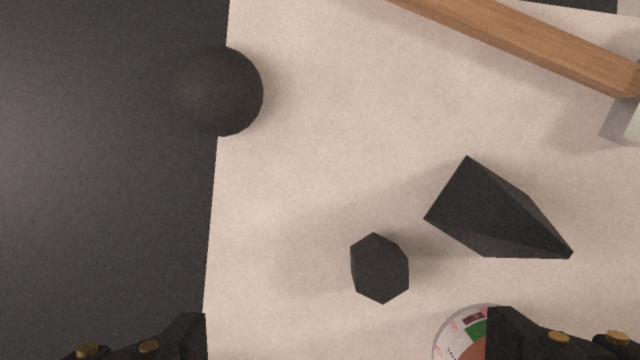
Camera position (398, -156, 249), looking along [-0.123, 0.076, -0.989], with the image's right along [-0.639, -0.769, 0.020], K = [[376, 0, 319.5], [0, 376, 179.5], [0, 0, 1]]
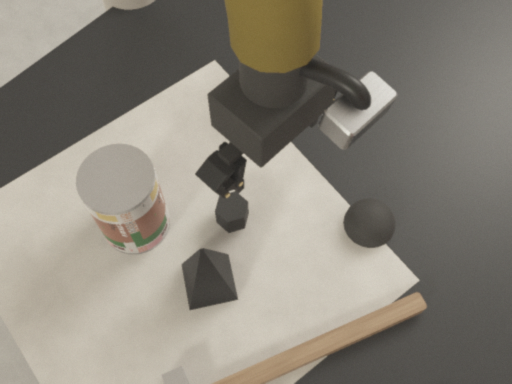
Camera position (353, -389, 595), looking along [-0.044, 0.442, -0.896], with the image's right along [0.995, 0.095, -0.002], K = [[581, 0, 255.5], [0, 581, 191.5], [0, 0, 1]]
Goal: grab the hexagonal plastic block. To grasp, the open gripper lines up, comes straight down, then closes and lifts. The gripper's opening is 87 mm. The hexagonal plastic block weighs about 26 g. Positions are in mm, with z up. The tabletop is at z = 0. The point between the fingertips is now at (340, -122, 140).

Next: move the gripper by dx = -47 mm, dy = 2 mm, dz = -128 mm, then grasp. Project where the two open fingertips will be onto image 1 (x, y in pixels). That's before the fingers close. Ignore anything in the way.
(306, 284) and (436, 282)

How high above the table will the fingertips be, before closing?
12 mm

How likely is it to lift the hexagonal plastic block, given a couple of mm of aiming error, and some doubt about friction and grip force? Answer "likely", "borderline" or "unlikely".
likely
